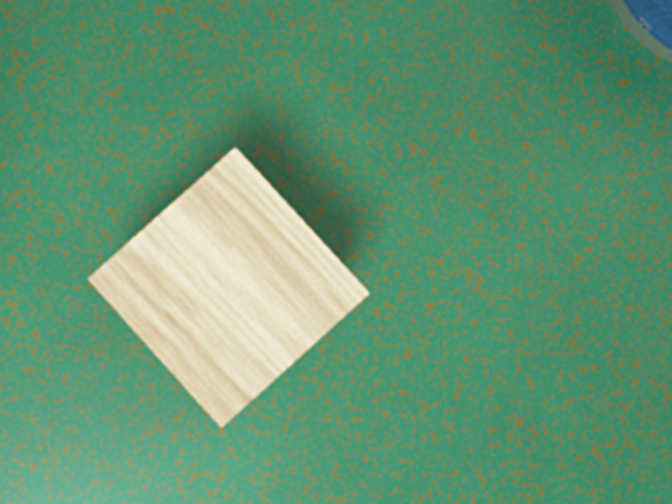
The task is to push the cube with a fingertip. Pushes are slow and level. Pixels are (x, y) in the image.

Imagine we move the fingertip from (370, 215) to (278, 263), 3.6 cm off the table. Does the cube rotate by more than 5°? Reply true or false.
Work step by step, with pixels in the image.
In the image, it goes mostly left.
The center of mass is at (223, 295).
The push's line passes through the center of mass.
Pushing left, through the center of mass, slides it with almost no turn.
Answer: false
